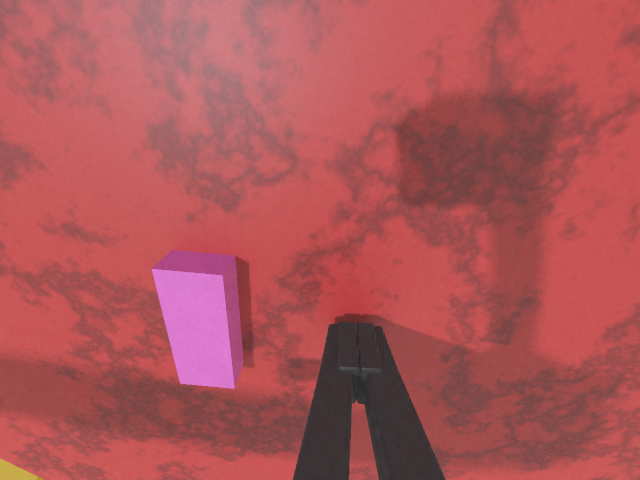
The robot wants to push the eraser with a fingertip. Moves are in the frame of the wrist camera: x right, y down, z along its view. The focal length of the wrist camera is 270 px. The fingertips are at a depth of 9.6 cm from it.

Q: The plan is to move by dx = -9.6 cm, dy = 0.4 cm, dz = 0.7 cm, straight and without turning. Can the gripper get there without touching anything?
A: No.

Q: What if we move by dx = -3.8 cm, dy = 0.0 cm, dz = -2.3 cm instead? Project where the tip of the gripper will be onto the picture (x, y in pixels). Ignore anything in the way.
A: (224, 369)
